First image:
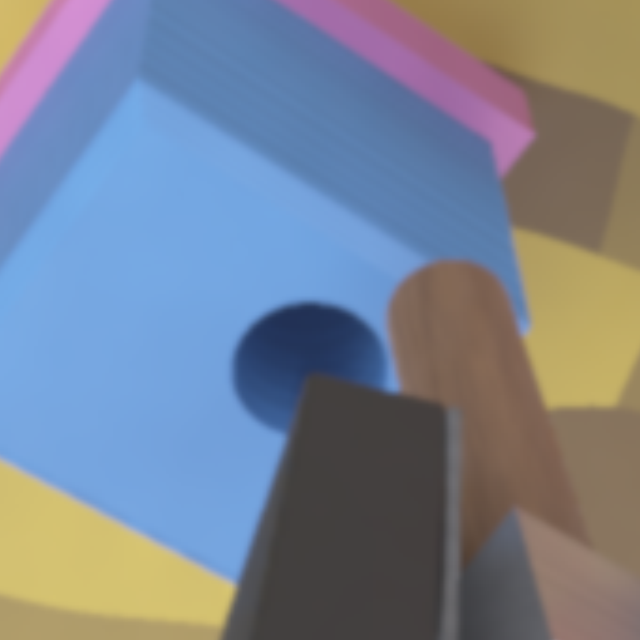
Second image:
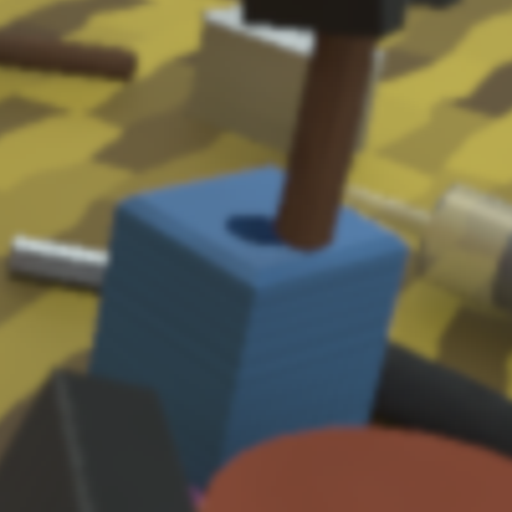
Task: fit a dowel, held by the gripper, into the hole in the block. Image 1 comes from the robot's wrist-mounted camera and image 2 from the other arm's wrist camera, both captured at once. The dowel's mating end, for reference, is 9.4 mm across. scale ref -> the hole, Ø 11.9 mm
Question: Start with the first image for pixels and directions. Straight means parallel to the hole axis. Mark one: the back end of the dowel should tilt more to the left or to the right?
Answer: left
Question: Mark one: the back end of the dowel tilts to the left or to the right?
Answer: right
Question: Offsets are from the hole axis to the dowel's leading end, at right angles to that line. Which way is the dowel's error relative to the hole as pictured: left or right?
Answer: Right
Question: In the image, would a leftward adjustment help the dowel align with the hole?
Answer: Yes
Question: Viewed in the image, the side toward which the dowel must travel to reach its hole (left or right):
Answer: Left
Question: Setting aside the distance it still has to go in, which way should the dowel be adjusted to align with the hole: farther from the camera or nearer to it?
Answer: Farther
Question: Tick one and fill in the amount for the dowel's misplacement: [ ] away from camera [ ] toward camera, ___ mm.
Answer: Toward camera, 6.4 mm
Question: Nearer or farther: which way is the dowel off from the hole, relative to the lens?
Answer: Nearer
